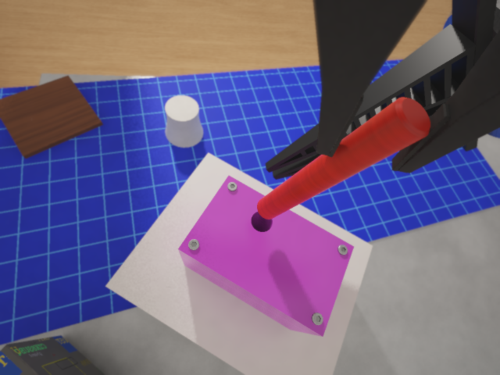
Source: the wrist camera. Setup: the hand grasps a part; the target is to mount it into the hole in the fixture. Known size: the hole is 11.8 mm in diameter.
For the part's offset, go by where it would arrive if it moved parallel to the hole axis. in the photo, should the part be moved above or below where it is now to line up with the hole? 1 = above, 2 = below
2

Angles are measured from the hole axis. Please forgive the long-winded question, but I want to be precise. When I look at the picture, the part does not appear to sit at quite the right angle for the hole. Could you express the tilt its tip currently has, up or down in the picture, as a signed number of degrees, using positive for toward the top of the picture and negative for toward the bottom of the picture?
+3°

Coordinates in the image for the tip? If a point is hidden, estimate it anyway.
(266,208)

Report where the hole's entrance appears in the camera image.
(261,221)

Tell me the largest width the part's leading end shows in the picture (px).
19 px

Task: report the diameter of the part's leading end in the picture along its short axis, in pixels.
16 px

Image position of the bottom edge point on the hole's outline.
(262,232)

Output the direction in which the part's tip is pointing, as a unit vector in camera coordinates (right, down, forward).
[-0.39, 0.35, 0.85]

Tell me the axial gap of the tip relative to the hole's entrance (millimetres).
14 mm

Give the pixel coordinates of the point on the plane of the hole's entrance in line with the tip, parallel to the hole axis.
(260,217)

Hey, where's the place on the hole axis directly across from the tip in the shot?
(267,212)

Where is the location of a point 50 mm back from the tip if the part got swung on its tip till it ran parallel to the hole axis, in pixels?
(300,154)
